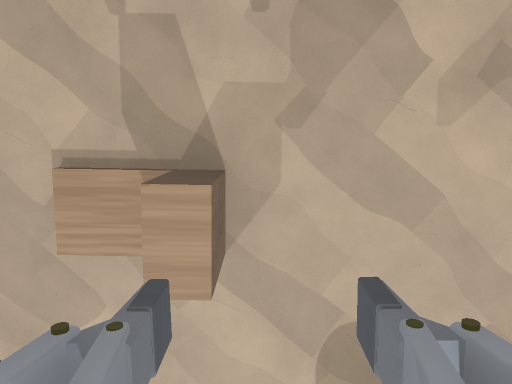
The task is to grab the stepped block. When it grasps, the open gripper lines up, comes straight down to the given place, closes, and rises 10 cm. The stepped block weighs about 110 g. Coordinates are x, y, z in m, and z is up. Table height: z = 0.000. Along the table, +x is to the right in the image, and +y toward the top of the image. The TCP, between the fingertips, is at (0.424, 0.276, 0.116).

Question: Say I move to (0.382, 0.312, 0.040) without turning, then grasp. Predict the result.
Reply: It's held firmly, and lifts cleanly.

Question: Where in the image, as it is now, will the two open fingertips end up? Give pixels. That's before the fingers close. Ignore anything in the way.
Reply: (124, 187) and (249, 185)

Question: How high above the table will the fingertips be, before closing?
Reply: 0.040 m

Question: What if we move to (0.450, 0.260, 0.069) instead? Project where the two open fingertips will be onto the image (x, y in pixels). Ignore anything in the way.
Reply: (244, 296) and (384, 295)

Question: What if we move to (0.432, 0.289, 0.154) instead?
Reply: (165, 324) and (421, 322)

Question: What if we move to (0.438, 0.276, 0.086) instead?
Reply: (217, 280) and (372, 278)

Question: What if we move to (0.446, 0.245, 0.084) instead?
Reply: (234, 341) and (384, 340)
